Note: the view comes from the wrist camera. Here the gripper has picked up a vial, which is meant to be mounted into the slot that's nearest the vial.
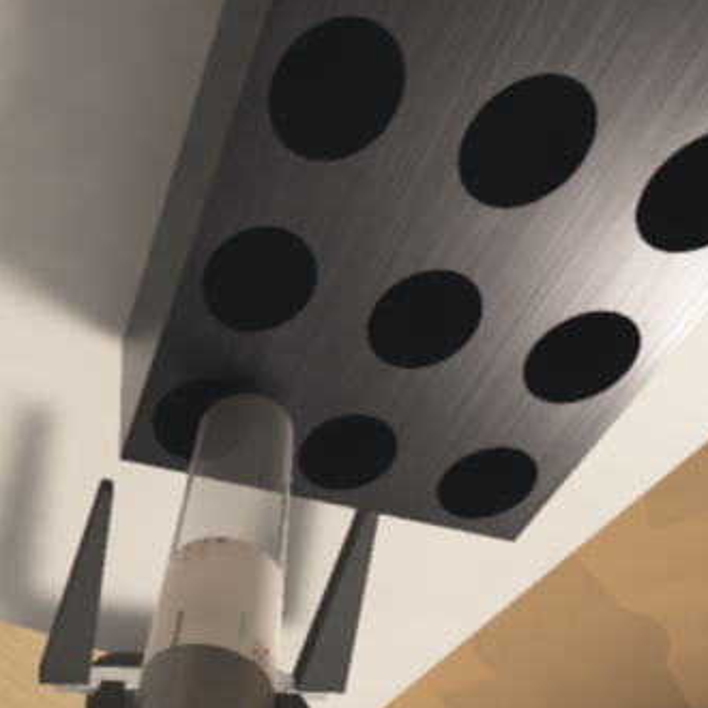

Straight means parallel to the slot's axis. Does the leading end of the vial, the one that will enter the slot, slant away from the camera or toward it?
away
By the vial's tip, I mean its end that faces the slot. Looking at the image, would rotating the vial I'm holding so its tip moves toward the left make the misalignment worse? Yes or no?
No
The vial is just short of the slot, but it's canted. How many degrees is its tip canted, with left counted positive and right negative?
-9°
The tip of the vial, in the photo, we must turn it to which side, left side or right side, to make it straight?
left
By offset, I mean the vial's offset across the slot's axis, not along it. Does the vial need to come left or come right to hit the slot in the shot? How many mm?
Left, 12.7 mm
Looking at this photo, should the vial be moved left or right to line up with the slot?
It should be moved left.
